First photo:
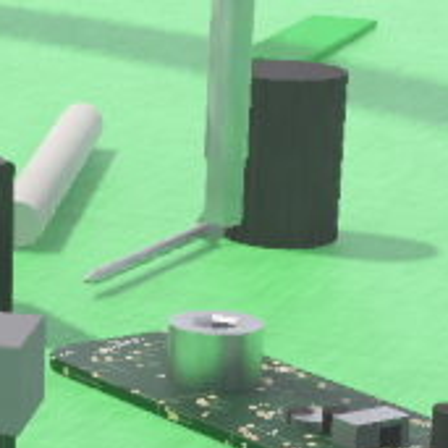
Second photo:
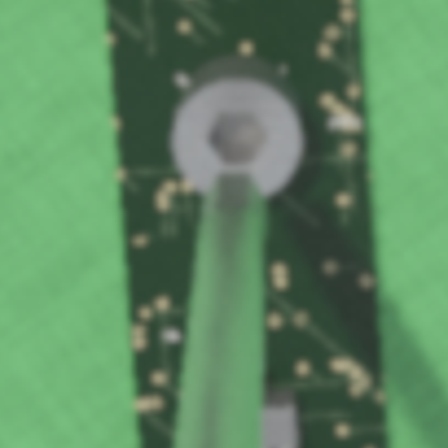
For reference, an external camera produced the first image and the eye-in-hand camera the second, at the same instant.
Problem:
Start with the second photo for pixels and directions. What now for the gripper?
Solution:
Roll the gripped screwdriver 4° counterclockwise, as seen from its back end. Then push it straight in.
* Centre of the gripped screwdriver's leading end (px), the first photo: (222, 222)
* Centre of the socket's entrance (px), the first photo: (216, 322)
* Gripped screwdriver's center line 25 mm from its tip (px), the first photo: (230, 57)
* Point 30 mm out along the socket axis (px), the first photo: (226, 128)
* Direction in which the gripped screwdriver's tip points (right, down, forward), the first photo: [-0.03, 0.91, 0.41]
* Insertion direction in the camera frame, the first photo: [-0.03, 0.91, 0.41]
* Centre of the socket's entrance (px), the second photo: (237, 141)
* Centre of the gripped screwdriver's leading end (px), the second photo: (234, 196)
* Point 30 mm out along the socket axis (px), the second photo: (229, 257)
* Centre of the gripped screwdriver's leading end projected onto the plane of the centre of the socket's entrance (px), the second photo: (238, 141)
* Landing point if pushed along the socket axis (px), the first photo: (217, 322)
